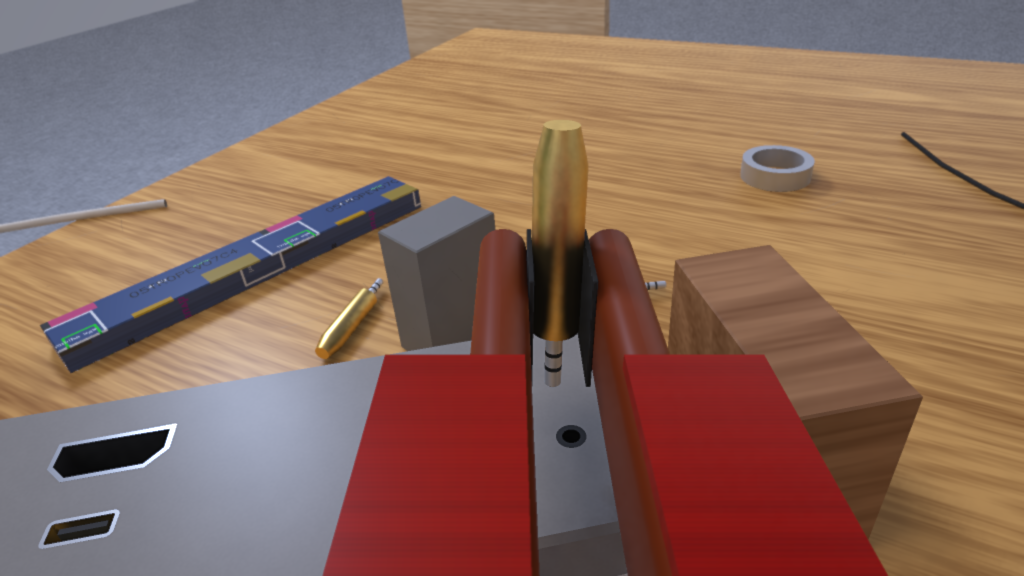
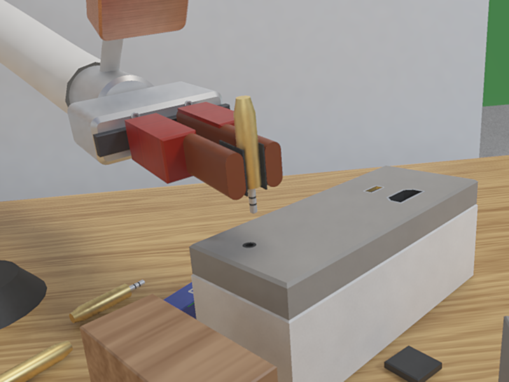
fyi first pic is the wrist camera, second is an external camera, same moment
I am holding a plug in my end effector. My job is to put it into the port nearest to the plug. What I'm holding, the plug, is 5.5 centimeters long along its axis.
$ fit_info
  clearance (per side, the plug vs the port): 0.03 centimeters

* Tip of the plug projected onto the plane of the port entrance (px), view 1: [554, 436]
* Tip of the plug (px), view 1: [552, 383]
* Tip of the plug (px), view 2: [253, 212]
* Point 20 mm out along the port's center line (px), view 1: [569, 368]
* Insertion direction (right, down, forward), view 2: [0.07, 0.95, 0.30]
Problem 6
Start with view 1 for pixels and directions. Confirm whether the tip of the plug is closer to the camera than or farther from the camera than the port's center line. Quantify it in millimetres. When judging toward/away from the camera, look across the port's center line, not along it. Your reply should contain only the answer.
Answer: Farther, 0.1 mm
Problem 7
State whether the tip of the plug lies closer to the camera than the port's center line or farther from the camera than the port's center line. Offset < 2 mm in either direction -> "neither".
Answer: neither
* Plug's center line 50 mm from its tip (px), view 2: [244, 108]
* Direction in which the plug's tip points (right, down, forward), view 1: [0.00, 0.87, 0.50]
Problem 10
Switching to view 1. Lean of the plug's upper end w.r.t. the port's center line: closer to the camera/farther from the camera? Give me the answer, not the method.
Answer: Farther
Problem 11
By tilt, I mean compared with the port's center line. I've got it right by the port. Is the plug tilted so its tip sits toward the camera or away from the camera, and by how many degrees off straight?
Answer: Tip toward the camera, 5°
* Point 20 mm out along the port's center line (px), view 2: [246, 205]
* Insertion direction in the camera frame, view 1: [0.07, 0.82, 0.56]
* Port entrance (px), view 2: [249, 245]
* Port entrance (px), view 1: [571, 436]
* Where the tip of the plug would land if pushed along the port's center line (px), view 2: [256, 243]
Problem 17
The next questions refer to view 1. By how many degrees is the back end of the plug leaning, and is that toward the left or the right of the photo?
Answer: 4°, toward the right.
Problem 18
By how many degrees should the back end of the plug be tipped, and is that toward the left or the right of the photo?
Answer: 4°, toward the left.
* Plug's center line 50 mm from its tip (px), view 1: [561, 152]
